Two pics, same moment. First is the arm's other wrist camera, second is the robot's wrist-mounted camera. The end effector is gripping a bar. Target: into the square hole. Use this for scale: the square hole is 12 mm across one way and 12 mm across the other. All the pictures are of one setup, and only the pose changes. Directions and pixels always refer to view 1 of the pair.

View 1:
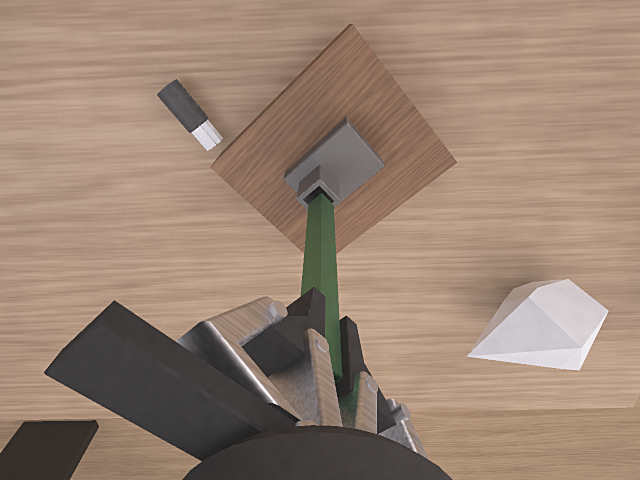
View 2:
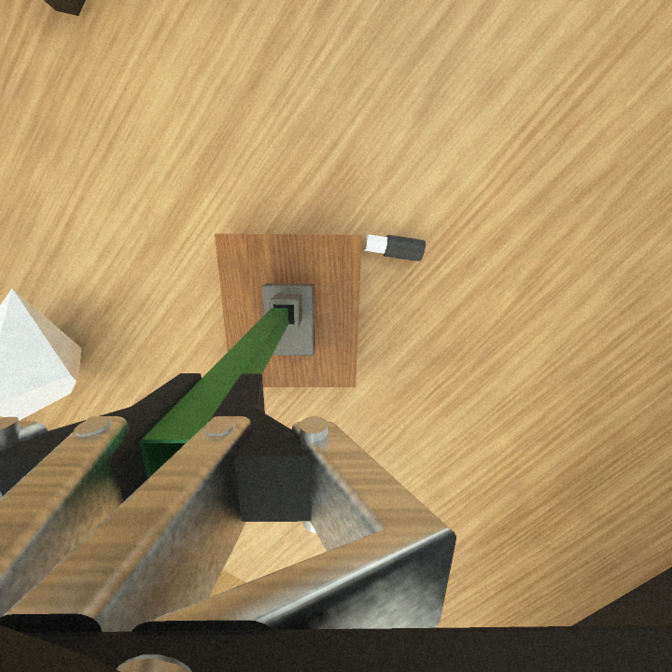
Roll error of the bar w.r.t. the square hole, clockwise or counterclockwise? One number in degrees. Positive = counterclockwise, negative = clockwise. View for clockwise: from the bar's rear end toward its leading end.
0
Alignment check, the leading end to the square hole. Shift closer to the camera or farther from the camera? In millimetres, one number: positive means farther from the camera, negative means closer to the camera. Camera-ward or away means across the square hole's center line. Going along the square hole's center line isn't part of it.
-1
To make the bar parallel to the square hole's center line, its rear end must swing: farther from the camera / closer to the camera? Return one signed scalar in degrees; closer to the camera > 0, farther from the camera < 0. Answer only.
0
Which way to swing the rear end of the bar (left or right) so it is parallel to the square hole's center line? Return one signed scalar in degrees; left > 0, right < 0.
0
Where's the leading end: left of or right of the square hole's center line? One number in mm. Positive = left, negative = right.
-1
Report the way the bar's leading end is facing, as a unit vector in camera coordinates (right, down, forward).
[0.00, -0.50, 0.87]

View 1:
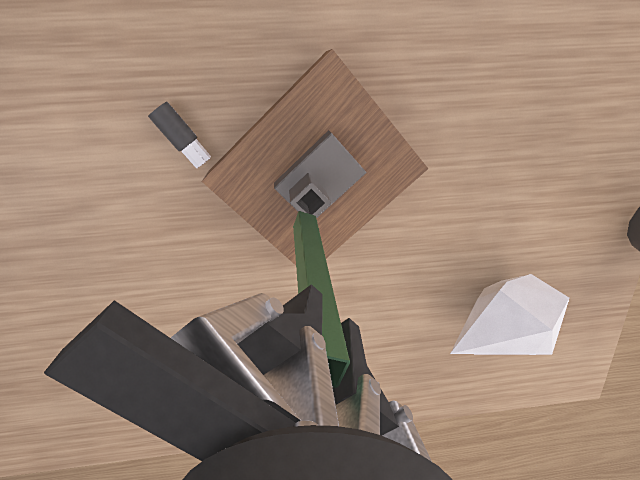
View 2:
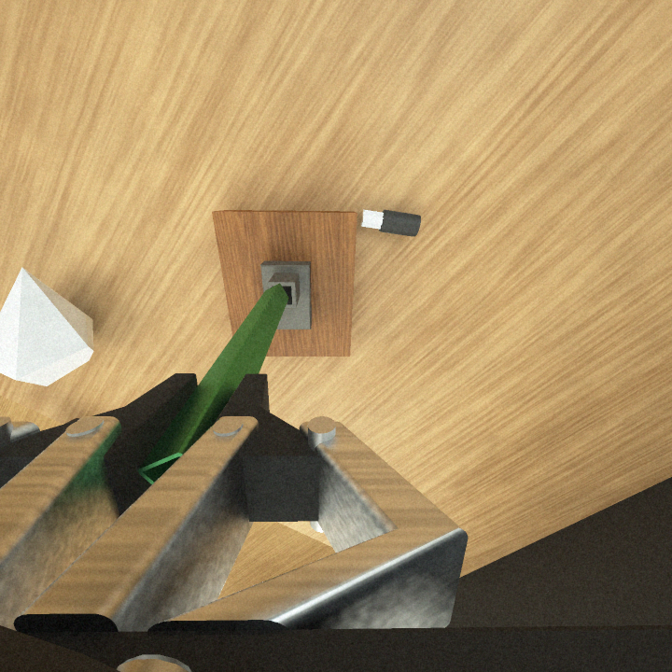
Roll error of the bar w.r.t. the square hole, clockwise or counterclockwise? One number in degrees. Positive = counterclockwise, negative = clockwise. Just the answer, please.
28
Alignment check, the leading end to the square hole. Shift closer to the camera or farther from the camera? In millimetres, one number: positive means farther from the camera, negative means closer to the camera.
-3
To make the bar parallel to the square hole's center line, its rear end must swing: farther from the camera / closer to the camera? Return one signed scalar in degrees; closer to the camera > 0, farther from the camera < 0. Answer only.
0
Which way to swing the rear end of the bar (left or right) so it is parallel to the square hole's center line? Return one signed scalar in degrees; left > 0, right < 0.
-1
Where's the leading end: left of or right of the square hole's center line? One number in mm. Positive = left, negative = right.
6
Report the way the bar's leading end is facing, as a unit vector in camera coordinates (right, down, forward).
[-0.10, -0.41, 0.91]

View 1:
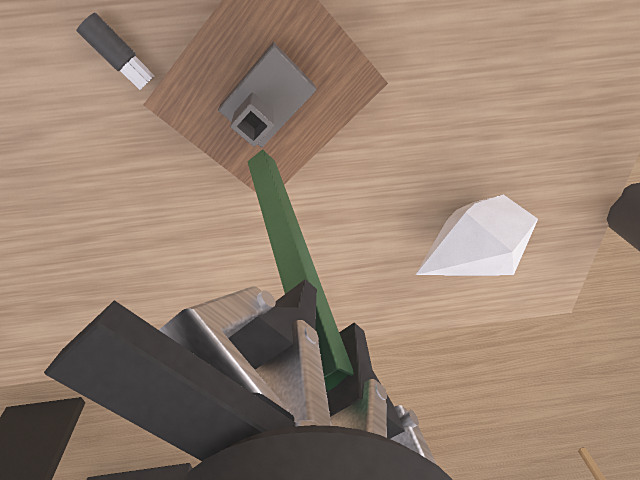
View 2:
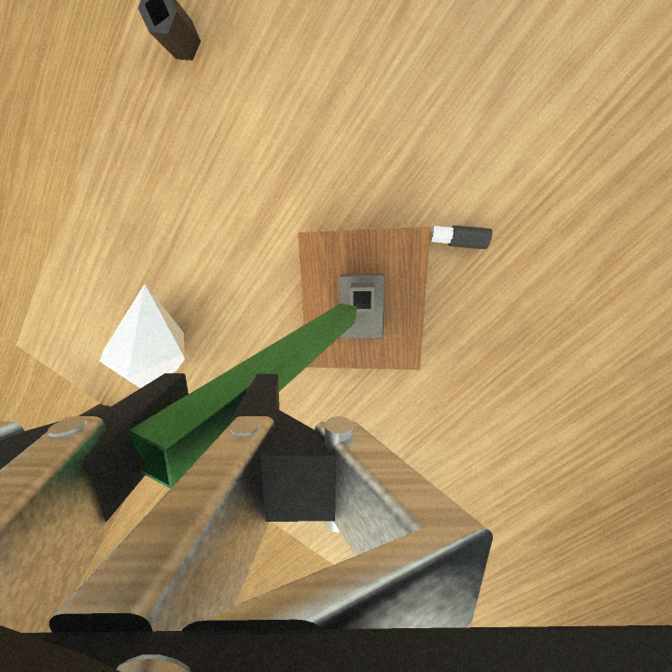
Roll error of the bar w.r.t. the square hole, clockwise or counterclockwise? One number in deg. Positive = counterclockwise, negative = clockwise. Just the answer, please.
-8
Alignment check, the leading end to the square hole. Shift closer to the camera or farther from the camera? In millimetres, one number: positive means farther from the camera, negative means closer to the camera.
-4
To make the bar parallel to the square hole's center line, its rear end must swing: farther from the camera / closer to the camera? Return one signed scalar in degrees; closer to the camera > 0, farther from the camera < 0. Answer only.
8
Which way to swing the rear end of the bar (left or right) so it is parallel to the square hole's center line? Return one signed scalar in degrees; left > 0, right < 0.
13
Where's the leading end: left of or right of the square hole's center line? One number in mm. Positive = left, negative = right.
-7
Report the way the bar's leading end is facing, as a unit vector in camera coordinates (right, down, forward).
[-0.29, -0.69, 0.67]

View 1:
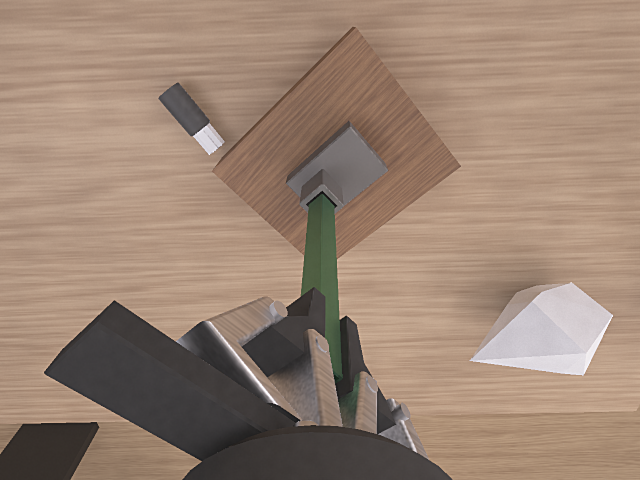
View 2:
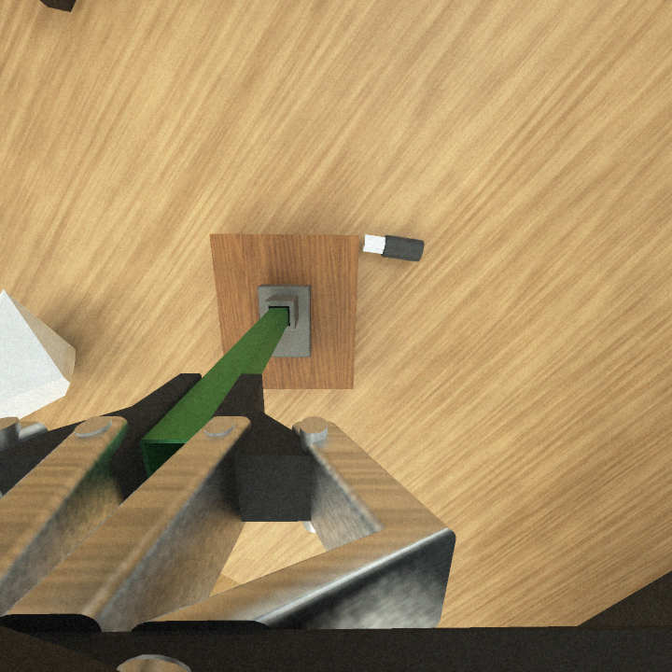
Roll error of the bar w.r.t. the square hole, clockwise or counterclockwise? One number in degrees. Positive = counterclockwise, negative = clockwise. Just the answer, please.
0
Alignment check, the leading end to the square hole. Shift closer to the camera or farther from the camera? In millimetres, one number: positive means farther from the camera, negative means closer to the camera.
0
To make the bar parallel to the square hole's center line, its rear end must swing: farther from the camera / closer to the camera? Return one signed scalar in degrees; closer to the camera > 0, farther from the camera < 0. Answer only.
0
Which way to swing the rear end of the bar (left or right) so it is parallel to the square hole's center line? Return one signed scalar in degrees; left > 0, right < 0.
0
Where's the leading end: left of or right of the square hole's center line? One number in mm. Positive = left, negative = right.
0
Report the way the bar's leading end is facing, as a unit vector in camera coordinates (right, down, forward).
[0.00, -0.50, 0.87]

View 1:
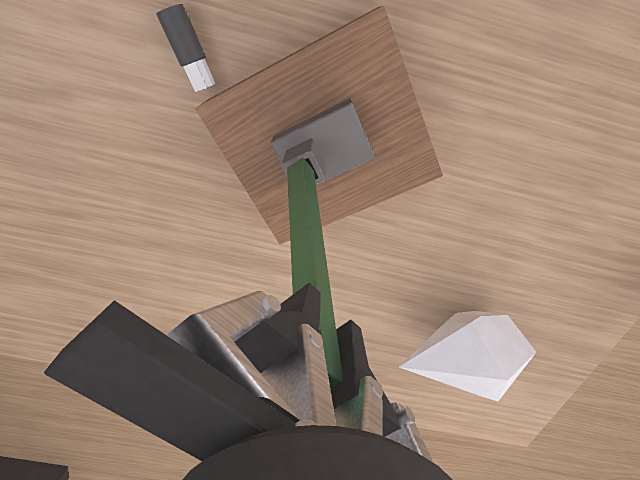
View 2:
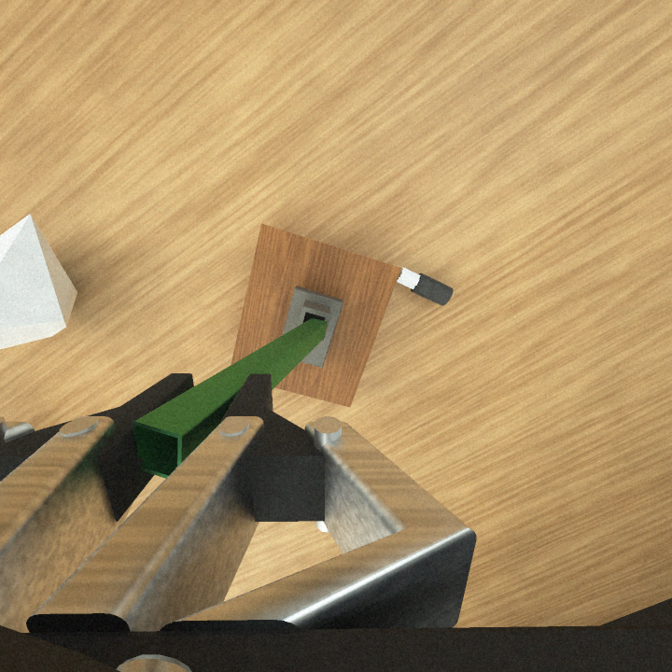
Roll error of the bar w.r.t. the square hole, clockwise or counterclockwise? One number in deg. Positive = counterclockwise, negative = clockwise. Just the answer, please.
8
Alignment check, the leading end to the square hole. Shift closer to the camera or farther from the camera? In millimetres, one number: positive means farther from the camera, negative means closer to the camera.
3
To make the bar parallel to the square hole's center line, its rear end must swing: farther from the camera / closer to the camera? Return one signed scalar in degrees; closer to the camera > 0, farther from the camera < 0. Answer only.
11
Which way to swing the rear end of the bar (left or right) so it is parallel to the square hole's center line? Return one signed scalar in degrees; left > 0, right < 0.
8
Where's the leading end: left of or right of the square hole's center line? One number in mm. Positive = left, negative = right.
2
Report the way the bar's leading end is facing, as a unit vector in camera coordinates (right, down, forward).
[-0.10, -0.67, 0.74]

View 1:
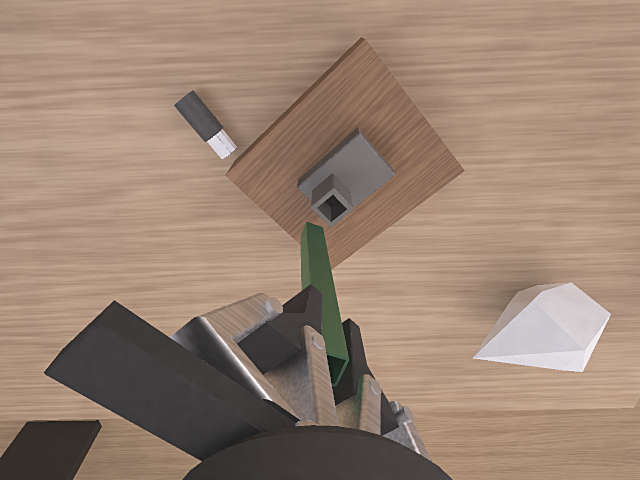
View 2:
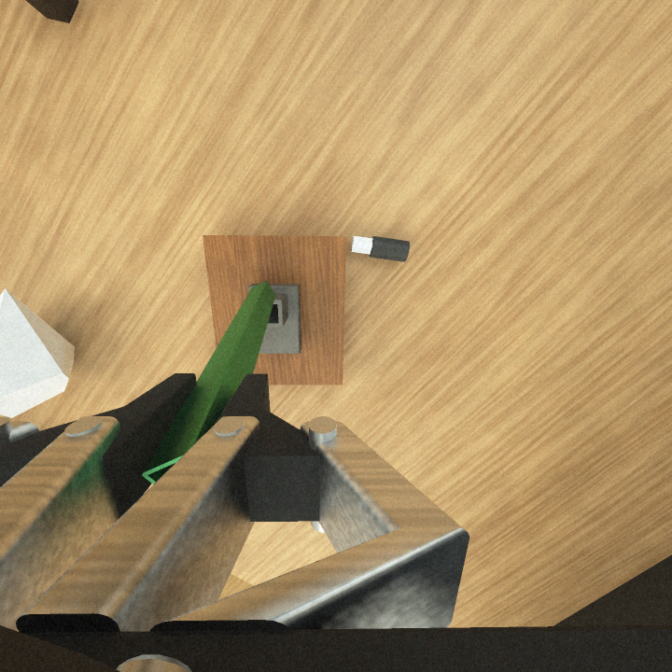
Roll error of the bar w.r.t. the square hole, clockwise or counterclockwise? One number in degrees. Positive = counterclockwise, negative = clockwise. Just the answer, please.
27
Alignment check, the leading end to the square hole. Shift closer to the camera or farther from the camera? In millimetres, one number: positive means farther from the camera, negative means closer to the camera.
-10
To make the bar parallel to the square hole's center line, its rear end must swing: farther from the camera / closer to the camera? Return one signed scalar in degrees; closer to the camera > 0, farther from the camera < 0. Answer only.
-10
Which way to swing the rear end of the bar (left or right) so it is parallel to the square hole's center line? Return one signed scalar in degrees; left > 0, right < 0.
4
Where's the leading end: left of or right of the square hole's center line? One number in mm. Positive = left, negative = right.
11
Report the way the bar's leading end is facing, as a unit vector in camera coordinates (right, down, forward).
[-0.06, -0.35, 0.94]
